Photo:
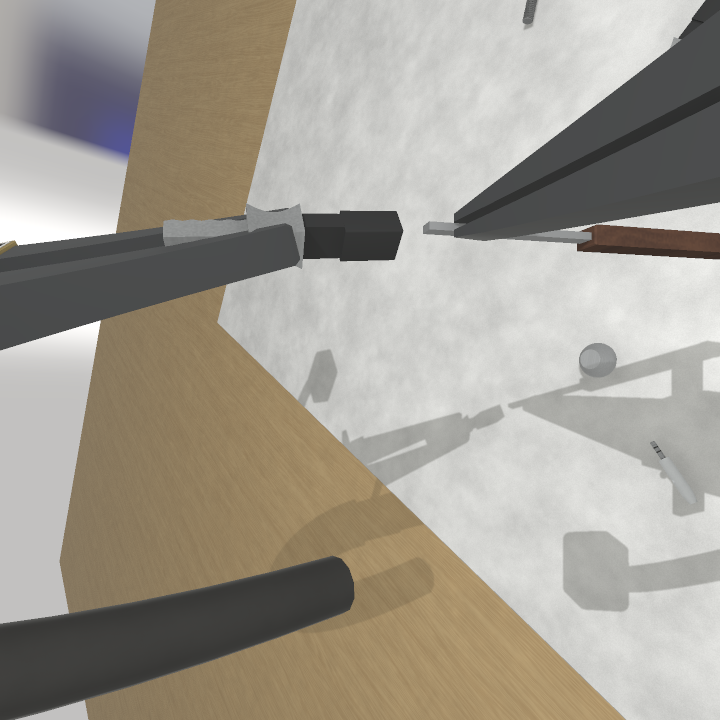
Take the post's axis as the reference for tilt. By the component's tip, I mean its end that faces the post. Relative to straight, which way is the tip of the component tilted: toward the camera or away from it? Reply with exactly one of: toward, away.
away
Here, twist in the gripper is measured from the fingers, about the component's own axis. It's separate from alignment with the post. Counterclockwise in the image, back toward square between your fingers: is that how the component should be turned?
Yes
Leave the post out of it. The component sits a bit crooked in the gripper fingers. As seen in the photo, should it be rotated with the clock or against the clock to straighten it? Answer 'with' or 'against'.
against
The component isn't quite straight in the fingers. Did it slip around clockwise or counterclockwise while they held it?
It slipped around clockwise, 24.4 degrees.
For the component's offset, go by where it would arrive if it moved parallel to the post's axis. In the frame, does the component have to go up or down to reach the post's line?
It has to go up in the frame.
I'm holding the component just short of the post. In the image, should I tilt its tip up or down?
Down
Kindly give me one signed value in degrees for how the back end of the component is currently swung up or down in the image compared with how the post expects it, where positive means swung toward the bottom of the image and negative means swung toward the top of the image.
+3.7°
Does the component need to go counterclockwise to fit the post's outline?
No
